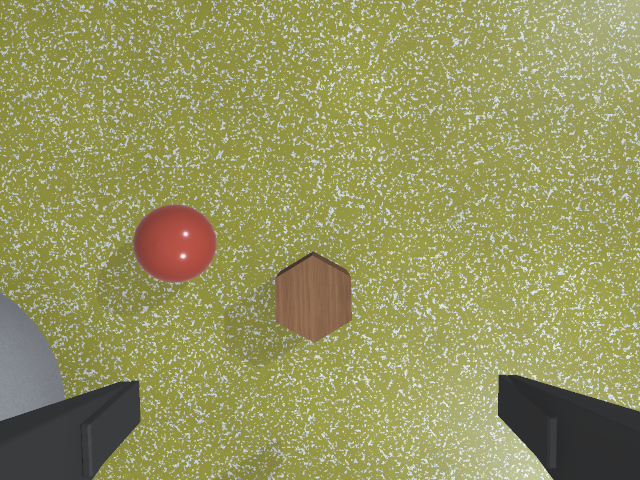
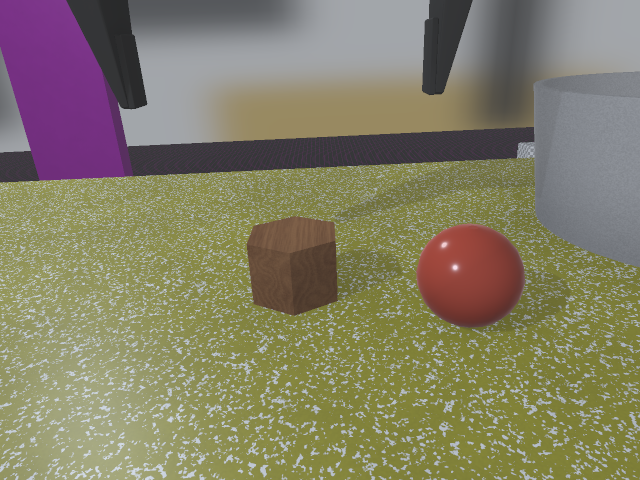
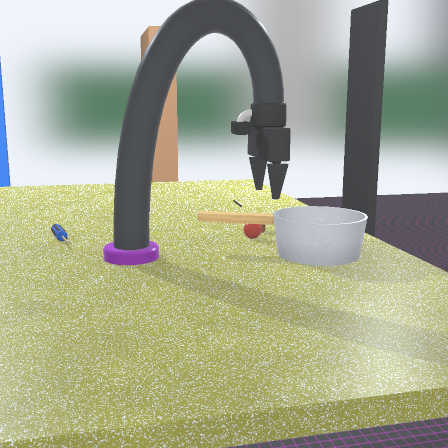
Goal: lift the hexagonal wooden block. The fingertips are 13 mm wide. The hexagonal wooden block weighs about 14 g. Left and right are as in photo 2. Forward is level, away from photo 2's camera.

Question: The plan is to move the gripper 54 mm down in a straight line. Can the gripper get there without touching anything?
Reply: Yes.
